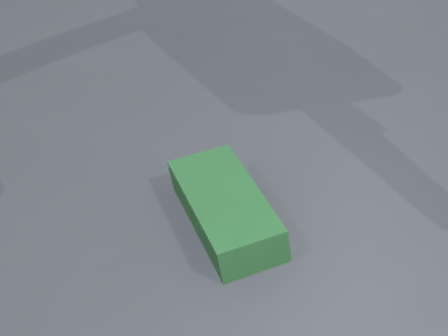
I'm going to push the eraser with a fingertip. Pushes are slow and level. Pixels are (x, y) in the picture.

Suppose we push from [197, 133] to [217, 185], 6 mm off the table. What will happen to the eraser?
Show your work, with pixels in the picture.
In the picture, it goes mostly down.
The center of mass is at [226, 208].
The push's line passes through the center of mass.
Pushing down, through the center of mass, slides it with almost no turn.
Answer: It slides along with almost no turn.
